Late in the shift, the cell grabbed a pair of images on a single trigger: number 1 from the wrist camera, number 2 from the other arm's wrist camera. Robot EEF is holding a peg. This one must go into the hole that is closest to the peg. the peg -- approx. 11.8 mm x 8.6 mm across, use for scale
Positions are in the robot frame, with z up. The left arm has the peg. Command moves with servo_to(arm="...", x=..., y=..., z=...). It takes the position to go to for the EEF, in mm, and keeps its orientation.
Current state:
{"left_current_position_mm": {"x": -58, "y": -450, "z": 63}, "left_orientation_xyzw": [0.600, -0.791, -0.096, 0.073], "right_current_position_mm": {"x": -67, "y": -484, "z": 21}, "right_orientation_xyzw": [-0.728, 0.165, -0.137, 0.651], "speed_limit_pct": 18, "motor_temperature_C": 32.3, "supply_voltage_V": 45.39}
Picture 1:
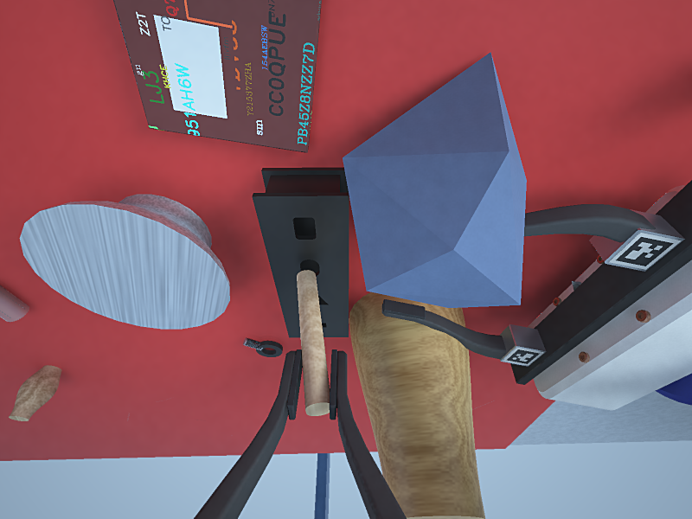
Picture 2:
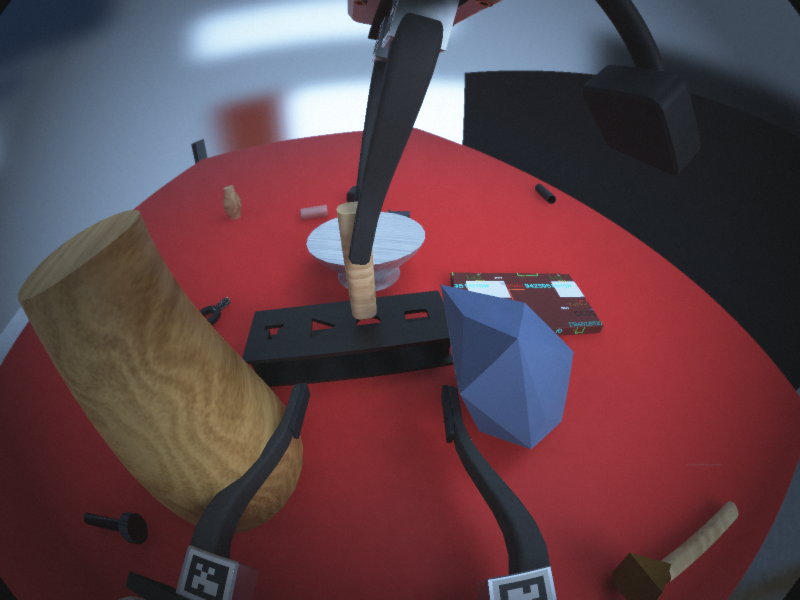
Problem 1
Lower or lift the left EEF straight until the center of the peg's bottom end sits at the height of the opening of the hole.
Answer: servo_to(arm="left", x=-58, y=-450, z=58)

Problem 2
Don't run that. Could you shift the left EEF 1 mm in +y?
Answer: servo_to(arm="left", x=-58, y=-449, z=63)
